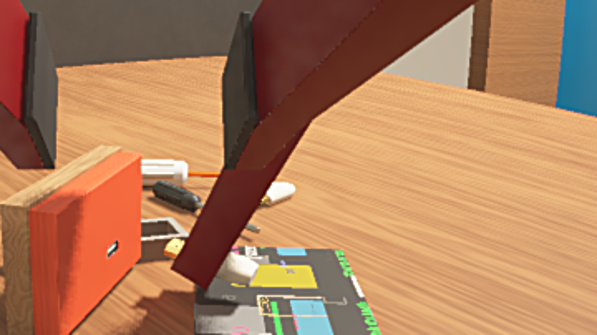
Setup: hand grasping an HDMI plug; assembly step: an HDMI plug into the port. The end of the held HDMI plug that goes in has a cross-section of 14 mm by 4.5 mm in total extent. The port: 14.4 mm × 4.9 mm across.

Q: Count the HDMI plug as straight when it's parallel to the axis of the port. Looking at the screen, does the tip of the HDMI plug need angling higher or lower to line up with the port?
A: Lower
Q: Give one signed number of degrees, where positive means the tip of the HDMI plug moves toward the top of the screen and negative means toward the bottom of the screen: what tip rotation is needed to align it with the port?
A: -12
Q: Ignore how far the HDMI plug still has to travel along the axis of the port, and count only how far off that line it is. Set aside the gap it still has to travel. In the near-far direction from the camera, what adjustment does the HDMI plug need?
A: Move it nearer the camera.
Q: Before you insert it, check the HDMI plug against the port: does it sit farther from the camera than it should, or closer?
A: Farther
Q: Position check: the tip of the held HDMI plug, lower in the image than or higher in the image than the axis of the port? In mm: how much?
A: higher, 5 mm
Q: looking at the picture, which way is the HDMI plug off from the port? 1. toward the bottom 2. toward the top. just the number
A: 2
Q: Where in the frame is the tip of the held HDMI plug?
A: [169, 245]
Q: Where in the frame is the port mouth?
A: [113, 248]
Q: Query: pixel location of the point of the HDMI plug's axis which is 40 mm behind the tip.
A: [247, 273]
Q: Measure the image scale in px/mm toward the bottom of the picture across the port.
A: 2.1
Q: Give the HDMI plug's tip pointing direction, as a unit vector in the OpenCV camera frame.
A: [-0.91, -0.31, 0.29]
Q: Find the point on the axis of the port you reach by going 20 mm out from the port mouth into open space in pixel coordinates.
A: [152, 254]
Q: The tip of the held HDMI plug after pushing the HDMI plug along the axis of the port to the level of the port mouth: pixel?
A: [121, 239]
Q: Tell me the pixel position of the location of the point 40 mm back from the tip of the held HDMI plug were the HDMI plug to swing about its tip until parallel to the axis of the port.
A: [251, 256]
